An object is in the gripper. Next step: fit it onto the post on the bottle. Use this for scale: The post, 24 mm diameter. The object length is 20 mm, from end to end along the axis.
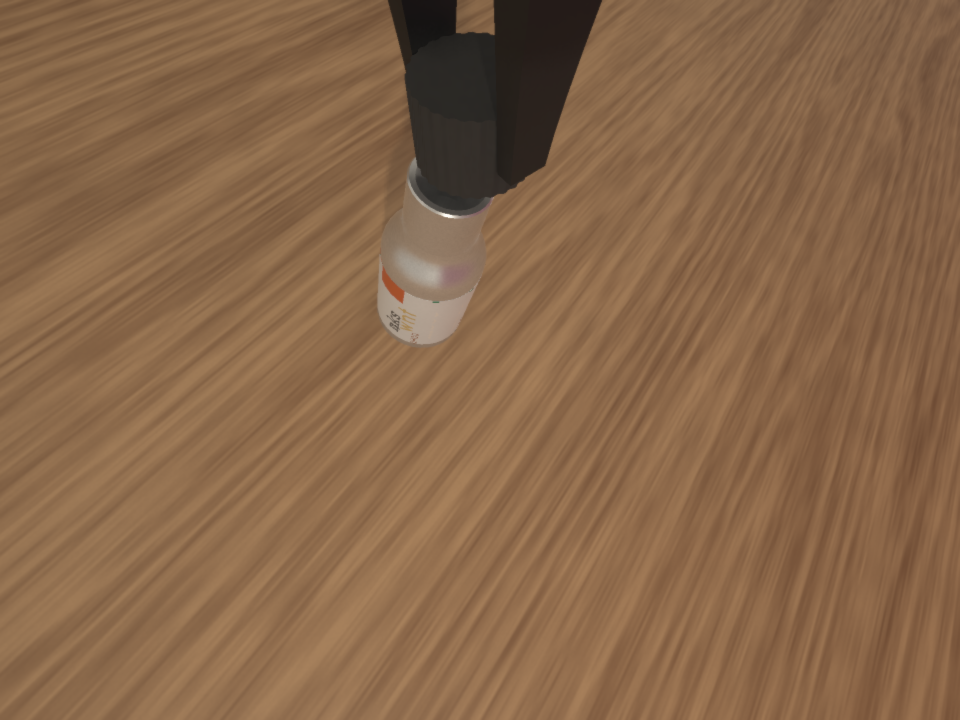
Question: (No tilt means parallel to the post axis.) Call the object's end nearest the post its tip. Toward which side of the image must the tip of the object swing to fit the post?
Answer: Left

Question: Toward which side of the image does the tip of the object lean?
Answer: Right

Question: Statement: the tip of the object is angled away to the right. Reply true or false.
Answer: true

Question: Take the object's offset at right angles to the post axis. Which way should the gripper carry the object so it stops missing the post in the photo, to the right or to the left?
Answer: It should carry it to the left.
